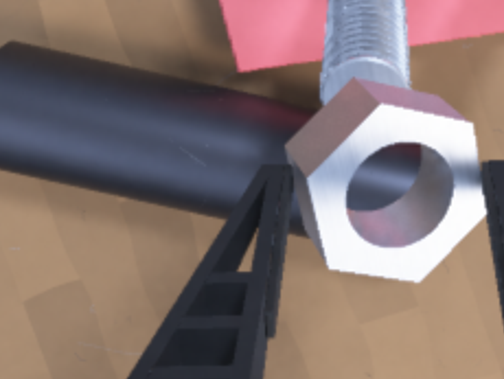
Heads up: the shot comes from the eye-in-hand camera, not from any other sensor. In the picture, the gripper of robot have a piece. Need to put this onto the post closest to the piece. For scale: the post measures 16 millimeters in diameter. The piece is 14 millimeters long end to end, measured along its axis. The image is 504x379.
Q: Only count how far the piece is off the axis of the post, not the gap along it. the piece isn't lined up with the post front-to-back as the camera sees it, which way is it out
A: back, away from the camera
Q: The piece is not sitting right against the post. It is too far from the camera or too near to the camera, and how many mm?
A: Too far from the camera, by 1 mm.
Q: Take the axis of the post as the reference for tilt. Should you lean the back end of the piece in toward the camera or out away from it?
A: away
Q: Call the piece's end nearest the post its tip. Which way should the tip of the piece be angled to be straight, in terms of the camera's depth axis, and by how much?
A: Toward the camera, 12°
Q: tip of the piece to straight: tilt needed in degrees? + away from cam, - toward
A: -12°
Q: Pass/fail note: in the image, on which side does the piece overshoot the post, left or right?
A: Right
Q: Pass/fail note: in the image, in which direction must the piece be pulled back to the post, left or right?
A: Left
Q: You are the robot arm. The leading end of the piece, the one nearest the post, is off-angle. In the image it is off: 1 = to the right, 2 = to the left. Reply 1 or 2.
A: 2
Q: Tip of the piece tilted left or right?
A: Left
